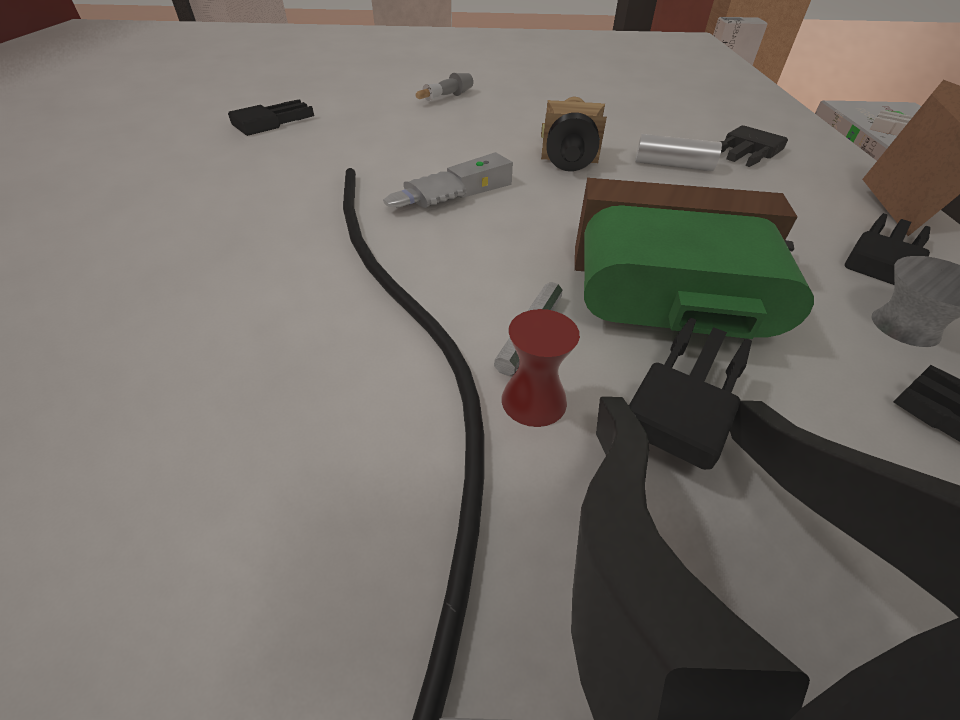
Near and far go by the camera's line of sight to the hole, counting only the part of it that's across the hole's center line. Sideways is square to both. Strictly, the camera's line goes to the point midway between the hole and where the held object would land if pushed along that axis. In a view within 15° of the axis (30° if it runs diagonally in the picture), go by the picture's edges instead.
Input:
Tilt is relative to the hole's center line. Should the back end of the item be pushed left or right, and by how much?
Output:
Right, 22°
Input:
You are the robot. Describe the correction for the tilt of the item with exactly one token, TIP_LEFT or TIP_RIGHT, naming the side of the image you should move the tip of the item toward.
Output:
TIP_LEFT
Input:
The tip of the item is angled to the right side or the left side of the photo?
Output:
It is angled to the right side.
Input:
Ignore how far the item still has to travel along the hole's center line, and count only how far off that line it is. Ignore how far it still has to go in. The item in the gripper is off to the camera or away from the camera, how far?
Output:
Away from the camera, 2 mm.
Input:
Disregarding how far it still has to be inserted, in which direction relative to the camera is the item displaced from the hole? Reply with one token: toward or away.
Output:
away
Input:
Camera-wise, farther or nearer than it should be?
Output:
Farther
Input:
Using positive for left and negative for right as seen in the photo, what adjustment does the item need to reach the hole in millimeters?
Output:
-1 mm
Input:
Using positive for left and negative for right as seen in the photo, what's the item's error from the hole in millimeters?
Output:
+1 mm
